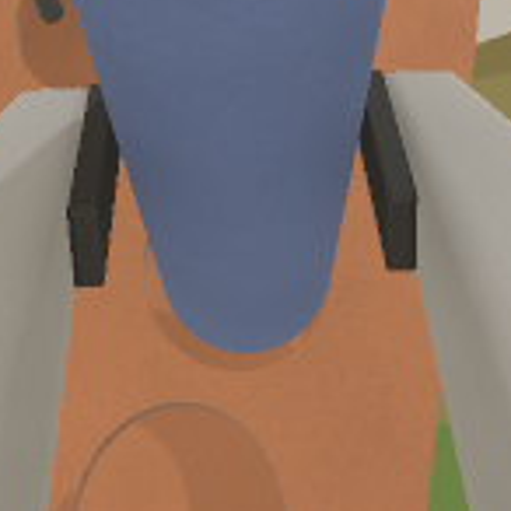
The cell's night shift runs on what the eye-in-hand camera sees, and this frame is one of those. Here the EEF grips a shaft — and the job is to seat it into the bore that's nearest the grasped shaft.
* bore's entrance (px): (236,263)
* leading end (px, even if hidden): (245,260)
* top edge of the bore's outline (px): (236,167)
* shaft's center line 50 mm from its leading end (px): (237,101)
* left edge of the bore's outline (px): (142,264)
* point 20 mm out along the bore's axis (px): (233,220)
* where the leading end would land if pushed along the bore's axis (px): (247,295)
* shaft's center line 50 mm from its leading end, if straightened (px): (238,101)

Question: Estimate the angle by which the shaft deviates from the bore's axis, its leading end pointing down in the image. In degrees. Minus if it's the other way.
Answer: 0

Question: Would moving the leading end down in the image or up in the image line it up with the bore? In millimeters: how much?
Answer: up, 4.0 mm
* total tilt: 0°
